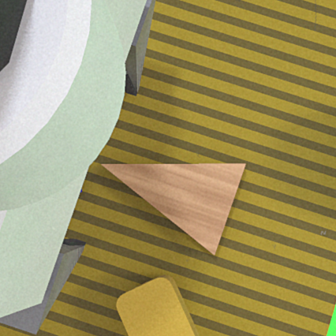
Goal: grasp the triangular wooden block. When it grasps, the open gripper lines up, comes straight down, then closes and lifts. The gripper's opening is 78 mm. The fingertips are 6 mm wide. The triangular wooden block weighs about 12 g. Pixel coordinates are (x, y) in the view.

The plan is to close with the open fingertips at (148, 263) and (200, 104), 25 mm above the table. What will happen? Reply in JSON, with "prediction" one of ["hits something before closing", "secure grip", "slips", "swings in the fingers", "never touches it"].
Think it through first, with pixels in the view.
Way in: clear.
Between the pads: nothing. They close 13 mm short of it.
Answer: {"prediction": "never touches it"}
